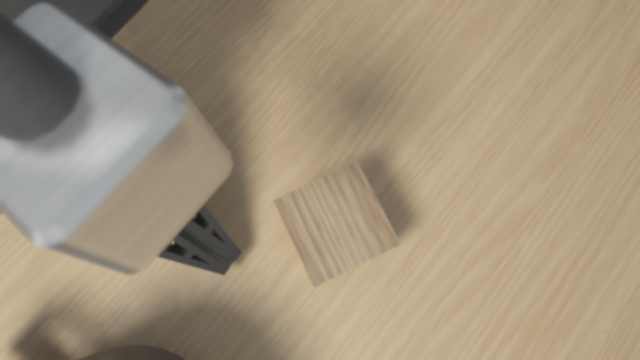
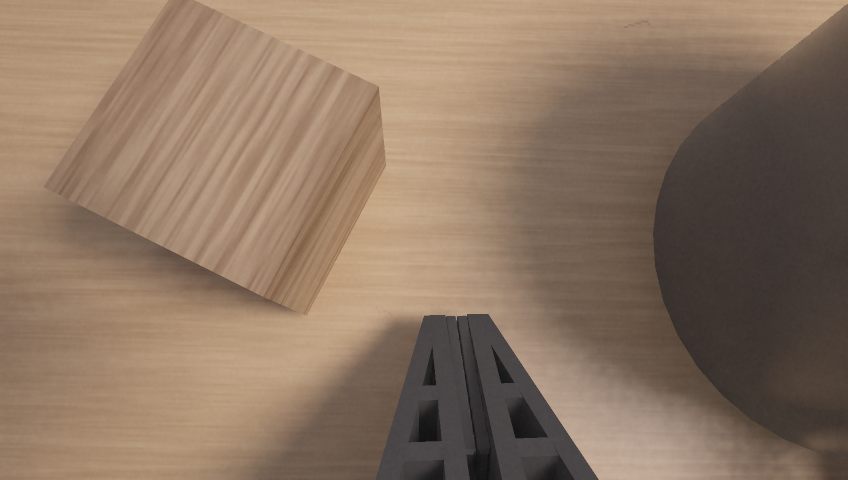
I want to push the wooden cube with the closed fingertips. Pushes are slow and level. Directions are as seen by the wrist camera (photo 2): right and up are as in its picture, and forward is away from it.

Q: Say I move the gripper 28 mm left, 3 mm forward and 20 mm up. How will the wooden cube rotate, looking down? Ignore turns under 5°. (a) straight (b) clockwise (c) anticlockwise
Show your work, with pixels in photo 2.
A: The push goes from (455, 332) to (312, 228).
In photo 2, it goes mostly left.
The center of mass is at (248, 174). Projected to the push's height, it's at (261, 188).
The push's line passes through the center of mass.
Pushing left, through the center of mass, slides it with almost no turn.
Answer: a

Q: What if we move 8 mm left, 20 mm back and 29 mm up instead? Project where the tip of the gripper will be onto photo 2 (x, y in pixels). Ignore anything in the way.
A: (409, 166)

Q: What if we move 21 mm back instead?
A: (463, 355)

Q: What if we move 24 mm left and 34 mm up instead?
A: (332, 154)

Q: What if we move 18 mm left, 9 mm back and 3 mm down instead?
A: (354, 358)
